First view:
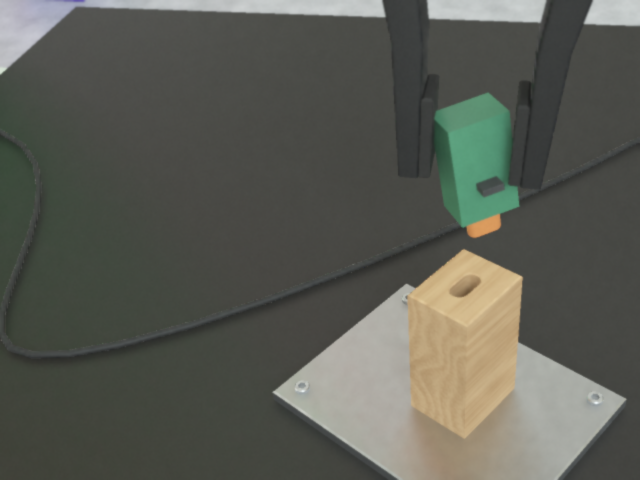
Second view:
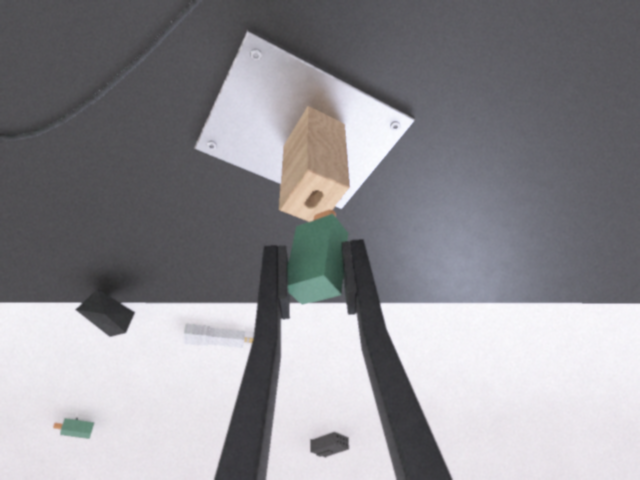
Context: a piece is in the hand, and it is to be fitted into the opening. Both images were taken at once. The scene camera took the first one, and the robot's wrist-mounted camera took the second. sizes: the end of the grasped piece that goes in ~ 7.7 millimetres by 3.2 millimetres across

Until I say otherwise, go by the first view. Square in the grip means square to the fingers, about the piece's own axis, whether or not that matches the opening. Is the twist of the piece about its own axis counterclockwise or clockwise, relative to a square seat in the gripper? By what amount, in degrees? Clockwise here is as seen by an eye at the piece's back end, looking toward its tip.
counterclockwise, 30°
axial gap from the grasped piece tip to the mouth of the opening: 12 mm
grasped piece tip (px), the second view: (324, 215)
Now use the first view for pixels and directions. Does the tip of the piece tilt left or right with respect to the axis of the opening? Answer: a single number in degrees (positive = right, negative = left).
8
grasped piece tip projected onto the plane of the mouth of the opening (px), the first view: (482, 272)
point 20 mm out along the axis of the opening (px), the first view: (466, 213)
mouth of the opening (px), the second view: (313, 199)
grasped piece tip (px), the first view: (484, 229)
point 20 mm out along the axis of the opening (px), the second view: (314, 243)
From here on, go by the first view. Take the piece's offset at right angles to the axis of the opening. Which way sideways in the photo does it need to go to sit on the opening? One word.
left
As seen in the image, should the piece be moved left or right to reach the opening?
Left
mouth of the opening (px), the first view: (465, 284)
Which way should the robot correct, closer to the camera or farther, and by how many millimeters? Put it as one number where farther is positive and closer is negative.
-4 mm
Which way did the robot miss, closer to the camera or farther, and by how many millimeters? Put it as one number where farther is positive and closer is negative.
+4 mm
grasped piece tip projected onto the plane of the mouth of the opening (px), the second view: (323, 189)
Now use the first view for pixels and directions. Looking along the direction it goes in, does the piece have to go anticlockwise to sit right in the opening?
Yes
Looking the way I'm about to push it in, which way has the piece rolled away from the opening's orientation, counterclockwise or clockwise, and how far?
Clockwise, 28°.
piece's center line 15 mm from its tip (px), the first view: (476, 173)
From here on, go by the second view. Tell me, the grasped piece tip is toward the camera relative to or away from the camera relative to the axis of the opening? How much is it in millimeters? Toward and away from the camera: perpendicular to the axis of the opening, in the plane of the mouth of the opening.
toward, 5 mm
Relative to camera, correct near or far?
Far
